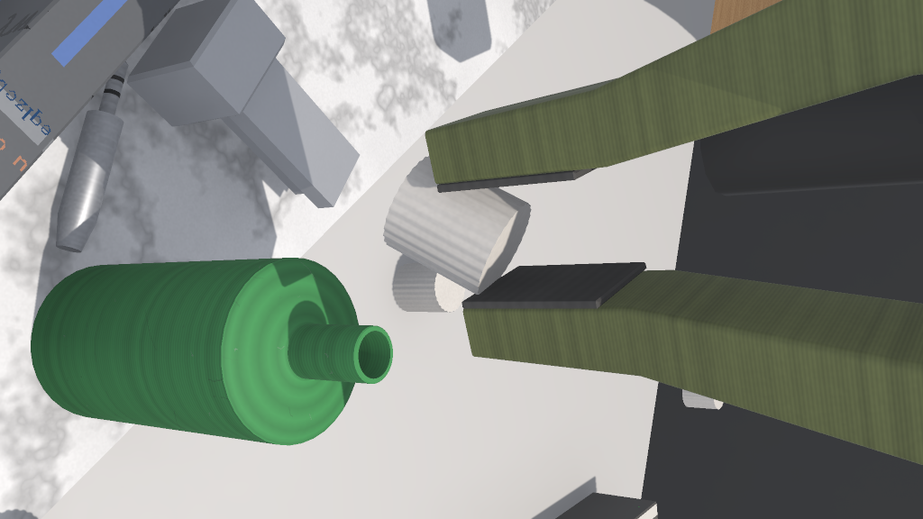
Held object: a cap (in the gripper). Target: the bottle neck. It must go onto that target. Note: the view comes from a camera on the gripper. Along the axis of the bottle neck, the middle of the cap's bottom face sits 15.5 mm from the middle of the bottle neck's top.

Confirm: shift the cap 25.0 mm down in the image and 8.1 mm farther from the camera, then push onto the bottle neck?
Not yet. Tilt the cap's tail end 28.8° up in the image and 20.7° closer to the camera, pivoting on its leading end. Then make that move, and push it straight on.
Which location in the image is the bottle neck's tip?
(374, 354)
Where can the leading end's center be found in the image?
(412, 200)
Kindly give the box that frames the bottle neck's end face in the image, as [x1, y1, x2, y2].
[354, 325, 393, 383]
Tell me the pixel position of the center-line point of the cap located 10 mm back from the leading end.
(467, 230)
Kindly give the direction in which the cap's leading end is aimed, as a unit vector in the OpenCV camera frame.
[-0.85, -0.46, 0.25]
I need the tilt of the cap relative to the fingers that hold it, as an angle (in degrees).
34.7
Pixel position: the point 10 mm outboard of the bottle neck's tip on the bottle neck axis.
(419, 357)
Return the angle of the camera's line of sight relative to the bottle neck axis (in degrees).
48.0
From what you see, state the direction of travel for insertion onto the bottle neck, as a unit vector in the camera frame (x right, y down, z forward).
[-0.80, 0.03, 0.60]
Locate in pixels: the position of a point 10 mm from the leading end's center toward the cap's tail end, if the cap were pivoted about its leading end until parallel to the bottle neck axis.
(464, 196)
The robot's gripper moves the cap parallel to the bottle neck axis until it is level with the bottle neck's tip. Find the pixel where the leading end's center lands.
(339, 206)
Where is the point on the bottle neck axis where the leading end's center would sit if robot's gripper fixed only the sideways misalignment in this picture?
(446, 358)
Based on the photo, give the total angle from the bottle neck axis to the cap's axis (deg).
34.9
